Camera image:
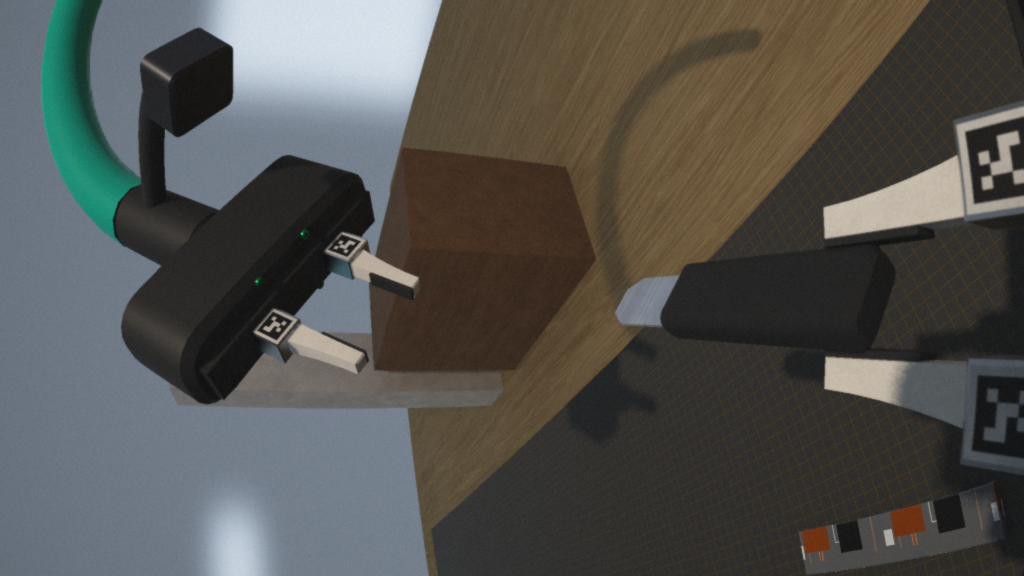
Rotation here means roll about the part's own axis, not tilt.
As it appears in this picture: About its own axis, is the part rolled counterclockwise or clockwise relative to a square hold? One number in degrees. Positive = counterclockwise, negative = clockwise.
-31

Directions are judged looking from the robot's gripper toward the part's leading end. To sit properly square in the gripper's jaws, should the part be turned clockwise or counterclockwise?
Counterclockwise

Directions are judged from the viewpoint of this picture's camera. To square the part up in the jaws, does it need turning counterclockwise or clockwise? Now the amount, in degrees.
Counterclockwise, 31°
